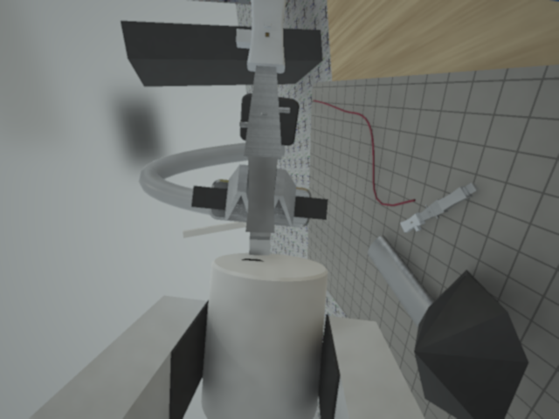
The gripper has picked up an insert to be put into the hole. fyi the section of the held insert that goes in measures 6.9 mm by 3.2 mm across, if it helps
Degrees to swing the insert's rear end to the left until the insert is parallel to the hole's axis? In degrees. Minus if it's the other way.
-2

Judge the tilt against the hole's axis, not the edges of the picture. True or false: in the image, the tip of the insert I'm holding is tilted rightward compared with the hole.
True

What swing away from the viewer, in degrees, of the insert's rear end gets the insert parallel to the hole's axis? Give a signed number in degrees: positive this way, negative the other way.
5

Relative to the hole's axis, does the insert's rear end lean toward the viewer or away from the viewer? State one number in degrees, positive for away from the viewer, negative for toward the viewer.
-5

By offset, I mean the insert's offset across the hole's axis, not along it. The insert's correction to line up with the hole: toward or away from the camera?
Toward
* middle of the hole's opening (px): (252, 259)
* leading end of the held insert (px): (259, 254)
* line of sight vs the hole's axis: 79°
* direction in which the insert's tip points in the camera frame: [-0.04, 1.00, 0.09]
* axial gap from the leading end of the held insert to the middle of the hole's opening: 1 mm
